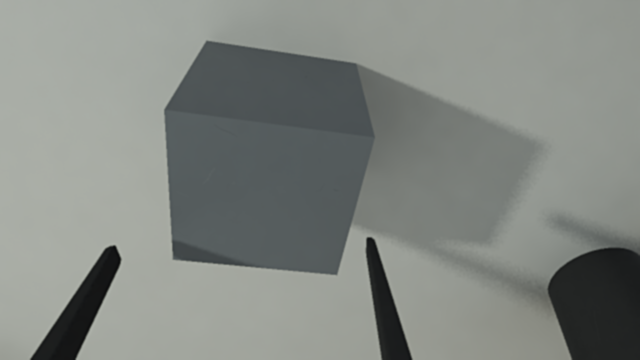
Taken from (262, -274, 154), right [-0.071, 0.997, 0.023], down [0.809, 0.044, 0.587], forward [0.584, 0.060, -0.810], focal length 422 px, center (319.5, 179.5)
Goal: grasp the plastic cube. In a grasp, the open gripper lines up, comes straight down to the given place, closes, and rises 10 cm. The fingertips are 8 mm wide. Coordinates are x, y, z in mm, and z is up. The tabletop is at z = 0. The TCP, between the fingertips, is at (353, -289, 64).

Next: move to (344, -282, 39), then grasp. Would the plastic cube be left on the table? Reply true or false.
false
